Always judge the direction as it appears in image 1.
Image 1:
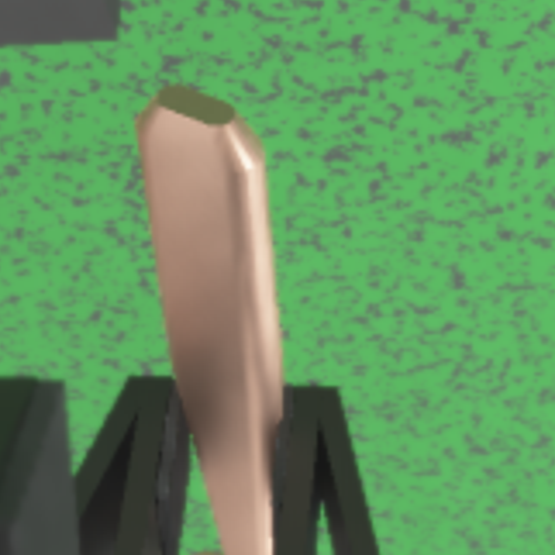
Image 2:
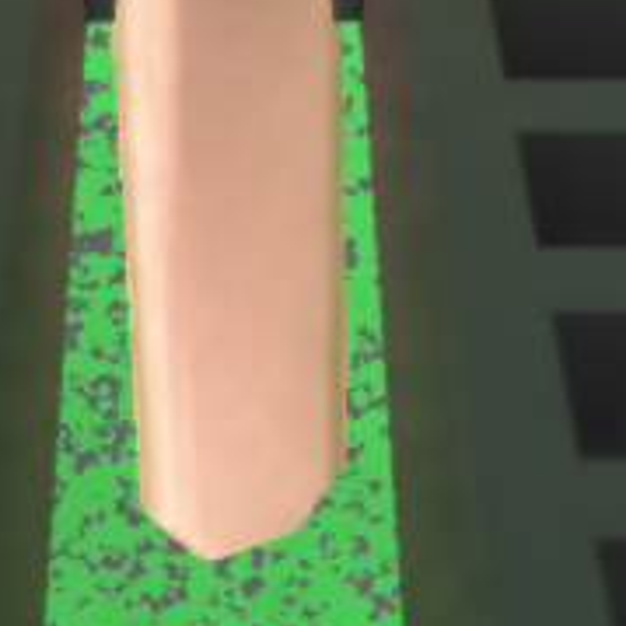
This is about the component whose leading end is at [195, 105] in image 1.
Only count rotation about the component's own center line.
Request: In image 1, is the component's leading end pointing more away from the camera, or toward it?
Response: toward
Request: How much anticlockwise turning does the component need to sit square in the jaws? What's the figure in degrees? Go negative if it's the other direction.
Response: +24
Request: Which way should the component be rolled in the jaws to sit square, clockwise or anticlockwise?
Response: anticlockwise
